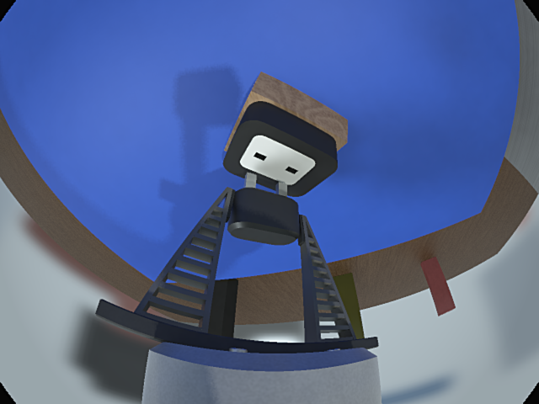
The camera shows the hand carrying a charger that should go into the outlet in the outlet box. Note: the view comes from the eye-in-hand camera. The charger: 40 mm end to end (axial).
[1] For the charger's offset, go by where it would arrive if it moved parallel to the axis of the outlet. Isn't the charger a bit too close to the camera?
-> No
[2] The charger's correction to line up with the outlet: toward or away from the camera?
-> Toward
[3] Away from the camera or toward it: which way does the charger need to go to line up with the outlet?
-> toward
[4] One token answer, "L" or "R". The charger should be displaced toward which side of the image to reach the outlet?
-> R
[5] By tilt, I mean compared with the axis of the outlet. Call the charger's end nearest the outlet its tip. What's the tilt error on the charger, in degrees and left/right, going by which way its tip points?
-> 7.1° left
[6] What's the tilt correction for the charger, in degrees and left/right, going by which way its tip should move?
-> 7.1° right
